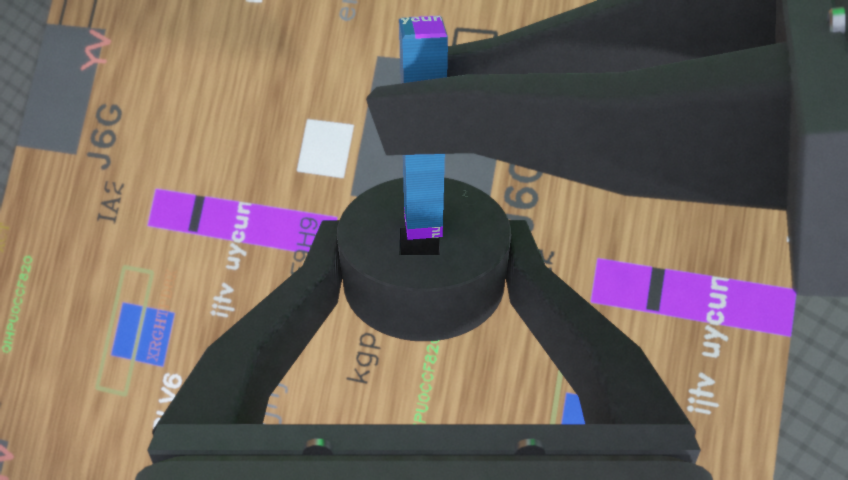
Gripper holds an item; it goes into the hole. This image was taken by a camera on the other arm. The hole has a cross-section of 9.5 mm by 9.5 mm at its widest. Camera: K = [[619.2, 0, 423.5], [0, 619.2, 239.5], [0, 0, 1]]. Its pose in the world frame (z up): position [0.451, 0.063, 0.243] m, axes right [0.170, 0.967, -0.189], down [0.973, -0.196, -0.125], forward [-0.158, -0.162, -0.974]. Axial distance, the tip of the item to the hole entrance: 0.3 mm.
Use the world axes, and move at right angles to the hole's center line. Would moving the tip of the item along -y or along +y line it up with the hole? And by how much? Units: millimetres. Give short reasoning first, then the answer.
Move right ≈ -0.9 mm, along [0.17, 0.97, -0.19]
Move farther from the camera ≈ -4.5 mm, along [-0.77, 0.01, -0.64]
y: -0.9 × 0.97 + -4.5 × 0.01 = -0.9 mm
Final answer: 0.9 mm -y
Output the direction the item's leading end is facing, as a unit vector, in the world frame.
[0.59, -0.25, -0.77]
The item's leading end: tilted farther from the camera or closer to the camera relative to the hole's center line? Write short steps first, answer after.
If it were straight, the item would be seen about 49° from end-on
It's seen about 47° from end-on
Its rear end leans 49 - 47 = 2° closer to the camera, so its leading end points farther from the camera
Final answer: Farther
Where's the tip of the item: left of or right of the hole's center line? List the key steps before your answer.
Leading end at x=423, y=228, hole at x=419, y=241
Gap along the axis ≈ 0.3 mm
Pushed straight in, it lands at x=423, y=228
Its miss has a component of 3.5 px right
Scale that way ≈ 4.14 px/mm
Offset = 3.5 / 4.14 = 0.8 mm
Final answer: Right
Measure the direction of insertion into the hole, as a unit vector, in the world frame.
[0.61, -0.25, -0.75]
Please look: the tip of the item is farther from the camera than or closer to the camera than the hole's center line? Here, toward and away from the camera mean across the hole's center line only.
Farther
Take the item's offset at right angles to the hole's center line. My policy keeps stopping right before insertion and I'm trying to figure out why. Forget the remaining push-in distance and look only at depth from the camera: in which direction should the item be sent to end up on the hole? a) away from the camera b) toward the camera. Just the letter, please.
b
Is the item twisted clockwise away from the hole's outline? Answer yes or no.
No
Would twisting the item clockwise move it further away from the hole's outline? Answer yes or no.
No
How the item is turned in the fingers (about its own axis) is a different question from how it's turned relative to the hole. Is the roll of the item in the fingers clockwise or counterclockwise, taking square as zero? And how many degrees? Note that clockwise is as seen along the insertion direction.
28 degrees counterclockwise
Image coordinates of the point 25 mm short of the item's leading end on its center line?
x=423, y=143
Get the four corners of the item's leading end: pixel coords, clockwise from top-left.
x=406, y=219, x=436, y=216, x=440, y=237, x=409, y=239
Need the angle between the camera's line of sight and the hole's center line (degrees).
48
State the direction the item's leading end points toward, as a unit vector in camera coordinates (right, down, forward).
[0.00, 0.72, 0.69]
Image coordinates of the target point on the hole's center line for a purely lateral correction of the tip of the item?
x=419, y=240
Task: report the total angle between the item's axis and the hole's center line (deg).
2
